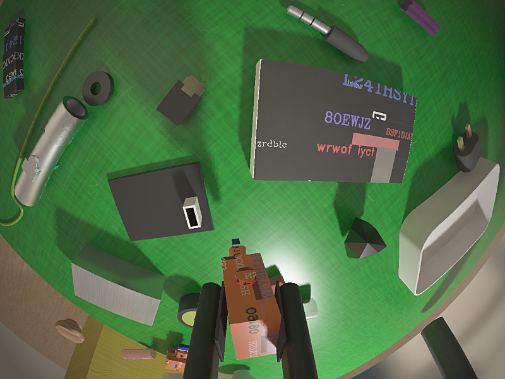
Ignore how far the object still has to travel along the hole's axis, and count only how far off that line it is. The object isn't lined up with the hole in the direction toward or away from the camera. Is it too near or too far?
Too far
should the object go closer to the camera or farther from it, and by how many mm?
closer to the camera, 18 mm
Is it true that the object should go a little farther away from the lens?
No
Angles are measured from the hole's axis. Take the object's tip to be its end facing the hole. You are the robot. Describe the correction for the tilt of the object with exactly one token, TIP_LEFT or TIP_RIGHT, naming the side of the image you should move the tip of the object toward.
TIP_RIGHT
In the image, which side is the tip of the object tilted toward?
Left
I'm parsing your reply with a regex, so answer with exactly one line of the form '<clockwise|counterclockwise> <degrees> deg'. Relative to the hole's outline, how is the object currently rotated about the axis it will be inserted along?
clockwise 6 deg
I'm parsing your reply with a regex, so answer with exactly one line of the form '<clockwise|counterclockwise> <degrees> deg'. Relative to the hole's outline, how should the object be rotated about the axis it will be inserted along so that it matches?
counterclockwise 6 deg
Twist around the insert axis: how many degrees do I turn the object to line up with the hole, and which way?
6°, counterclockwise
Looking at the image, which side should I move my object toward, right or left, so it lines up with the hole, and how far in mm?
Left, 28 mm
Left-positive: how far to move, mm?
28 mm
